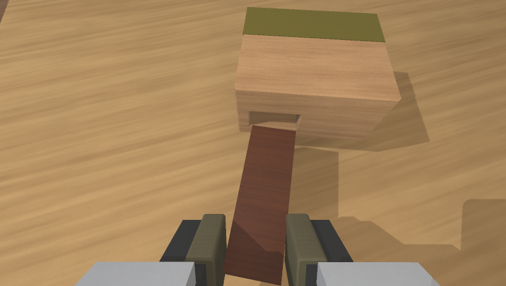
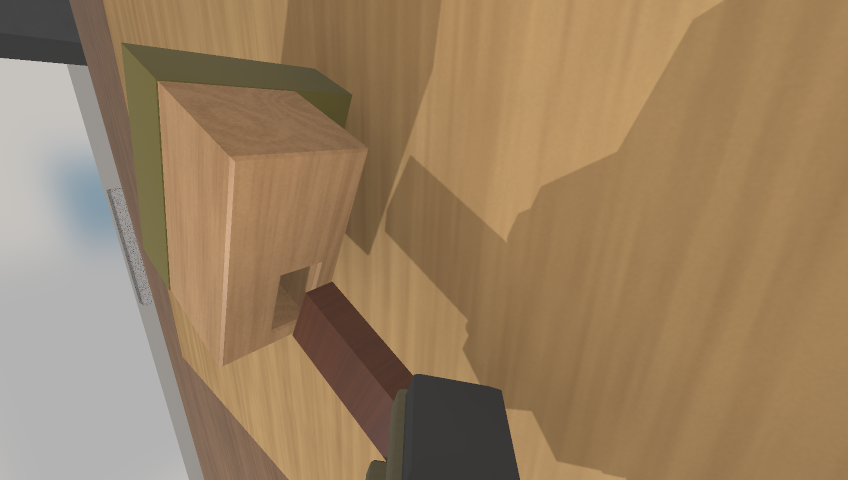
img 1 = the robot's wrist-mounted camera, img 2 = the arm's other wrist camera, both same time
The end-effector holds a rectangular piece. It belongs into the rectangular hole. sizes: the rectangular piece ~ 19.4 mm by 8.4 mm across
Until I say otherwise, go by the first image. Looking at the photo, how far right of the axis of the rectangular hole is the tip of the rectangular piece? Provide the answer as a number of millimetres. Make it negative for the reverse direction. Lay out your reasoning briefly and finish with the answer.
Tip at [273, 132], rectangular hole at [274, 121]
Gap along the axis ≈ 5.3 mm
Pushed straight in, it lands at [273, 123]
Its miss has a component of 0.1 px left
Scale that way ≈ 2.15 px/mm
Offset = 0.1 / 2.15 = 0.0 mm
Answer: 0.0
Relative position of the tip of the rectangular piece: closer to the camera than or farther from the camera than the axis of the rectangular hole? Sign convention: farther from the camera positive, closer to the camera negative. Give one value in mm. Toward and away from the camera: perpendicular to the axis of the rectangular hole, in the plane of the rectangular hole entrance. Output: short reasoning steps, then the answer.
The first image: tip at [273, 132], rectangular hole at [274, 121]
The second image: tip at [311, 309], rectangular hole at [295, 298]
Let g be the gap along the axis, d the offset away from the first image's camera, and s the offset to the right in the first image
s ≈ -0.1 mm
In the first image it looks 5.4 mm out along the axis: 0.83 g + 0.57 d = 5.4
In the second image it looks 1.5 mm across the axis (right is positive): 0.89 d + 0.46 s = 1.5
Solving: g = 5.3 mm, d = 1.7 mm
Answer: 1.7
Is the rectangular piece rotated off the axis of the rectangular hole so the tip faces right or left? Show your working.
Tip at [273, 132]
50 mm back along its center line: [255, 253]
If it were straight, that would be at [266, 255]
The difference has a component of 11.9 px left
At about 2.85 px/mm, that's 11.9 / 2.85 = 4.2 mm
Its rear end leans asin(4.2 / 50) = 5° that way, so its tip points right
Answer: right
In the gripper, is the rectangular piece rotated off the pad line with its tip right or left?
right
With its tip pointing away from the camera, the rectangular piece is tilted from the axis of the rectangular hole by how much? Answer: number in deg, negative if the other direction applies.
-1
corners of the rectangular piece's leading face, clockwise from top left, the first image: [252, 125], [296, 131], [293, 140], [252, 134]
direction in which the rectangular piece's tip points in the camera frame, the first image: [0.17, -0.88, 0.44]
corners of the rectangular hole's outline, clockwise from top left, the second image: [282, 276], [319, 264], [306, 316], [272, 331]
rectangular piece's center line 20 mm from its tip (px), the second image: [355, 363]
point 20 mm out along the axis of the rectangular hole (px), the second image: [337, 349]
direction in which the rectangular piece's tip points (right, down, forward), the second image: [-0.68, -0.65, 0.35]
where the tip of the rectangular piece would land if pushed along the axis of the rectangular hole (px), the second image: [301, 296]
